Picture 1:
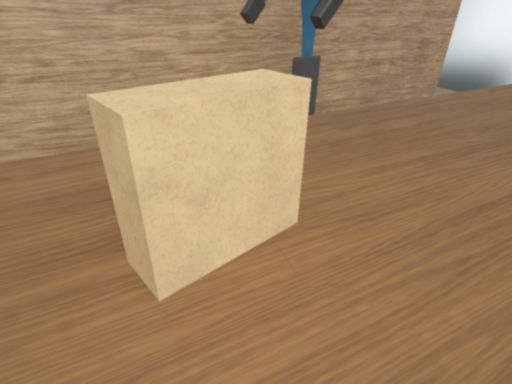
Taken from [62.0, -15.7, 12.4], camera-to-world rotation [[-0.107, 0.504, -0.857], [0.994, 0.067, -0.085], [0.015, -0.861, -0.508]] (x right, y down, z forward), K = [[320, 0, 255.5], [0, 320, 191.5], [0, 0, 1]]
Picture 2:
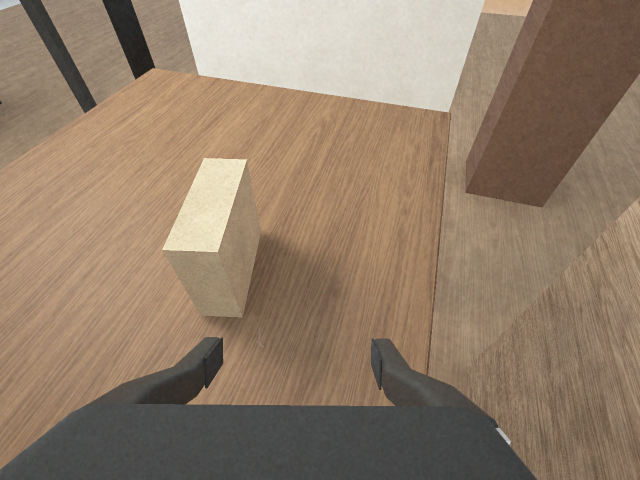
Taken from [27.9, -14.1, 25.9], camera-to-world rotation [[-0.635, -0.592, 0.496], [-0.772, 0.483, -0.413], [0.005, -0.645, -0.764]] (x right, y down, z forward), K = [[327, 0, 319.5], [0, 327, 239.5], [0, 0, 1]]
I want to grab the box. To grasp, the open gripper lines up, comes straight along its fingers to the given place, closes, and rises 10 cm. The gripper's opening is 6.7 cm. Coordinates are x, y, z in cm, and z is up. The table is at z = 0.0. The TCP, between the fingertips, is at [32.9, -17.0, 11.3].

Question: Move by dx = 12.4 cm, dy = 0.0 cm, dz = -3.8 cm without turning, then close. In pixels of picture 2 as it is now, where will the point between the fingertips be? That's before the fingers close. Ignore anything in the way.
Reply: [197, 241]

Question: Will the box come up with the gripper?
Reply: Yes.
